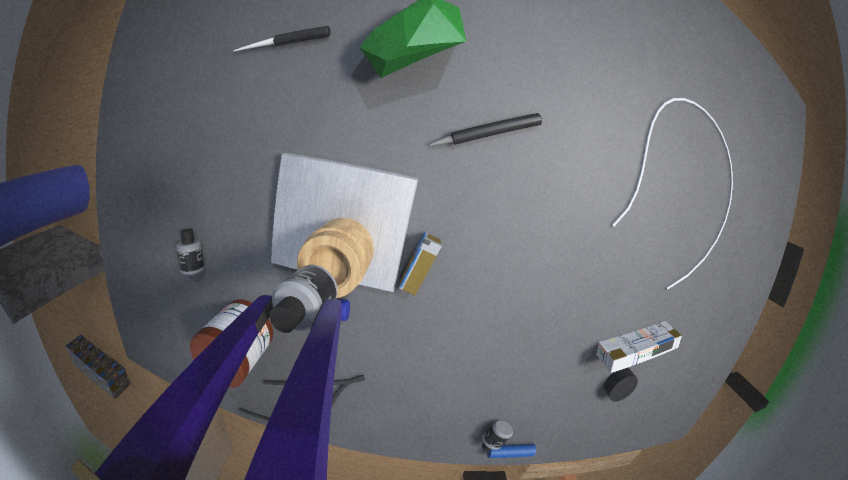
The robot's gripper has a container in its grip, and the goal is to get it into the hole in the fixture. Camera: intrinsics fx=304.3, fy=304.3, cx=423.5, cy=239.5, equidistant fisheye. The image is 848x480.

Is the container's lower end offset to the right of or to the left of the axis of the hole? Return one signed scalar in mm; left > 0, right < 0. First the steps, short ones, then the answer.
Leading end at (316, 286), hole at (327, 268)
Gap along the axis ≈ 28.8 mm
Pushed straight in, it lands at (330, 267)
Its miss has a component of 3.4 px right
Scale that way ≈ 1.44 px/mm
Offset = 3.4 / 1.44 = 2.4 mm
So: -2.4

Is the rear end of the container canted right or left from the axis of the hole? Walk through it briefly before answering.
Leading end at (316, 286)
30 mm back along its center line: (293, 309)
If it were straight, that would be at (297, 312)
The difference has a component of 3.8 px left
At about 1.85 px/mm, that's 3.8 / 1.85 = 2.1 mm
Its rear end leans asin(2.1 / 30) = 4° that way, so its leading end points right
So: left

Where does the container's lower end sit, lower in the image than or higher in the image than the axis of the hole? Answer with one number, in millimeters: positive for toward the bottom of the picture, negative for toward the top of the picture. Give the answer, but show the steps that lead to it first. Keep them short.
Leading end at (316, 286), hole at (327, 268)
Gap along the axis ≈ 28.8 mm
Pushed straight in, it lands at (330, 267)
Its miss has a component of 0.8 px toward the top of the picture
Scale that way ≈ 1.44 px/mm
Offset = 0.8 / 1.44 = 0.6 mm
So: -0.6
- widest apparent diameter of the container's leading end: 41 px
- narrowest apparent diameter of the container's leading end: 33 px
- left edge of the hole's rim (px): (307, 267)
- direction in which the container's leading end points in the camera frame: [0.07, -0.23, 0.97]
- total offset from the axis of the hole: 2.4 mm
